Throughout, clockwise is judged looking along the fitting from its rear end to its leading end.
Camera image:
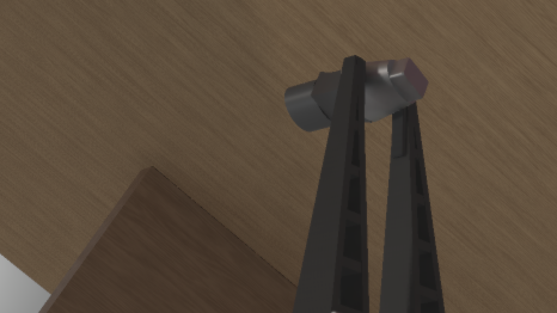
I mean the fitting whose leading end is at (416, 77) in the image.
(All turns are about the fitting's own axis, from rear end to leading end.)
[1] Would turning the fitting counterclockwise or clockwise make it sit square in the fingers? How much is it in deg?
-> clockwise, 25°
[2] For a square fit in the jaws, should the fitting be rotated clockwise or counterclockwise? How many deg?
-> clockwise, 25°
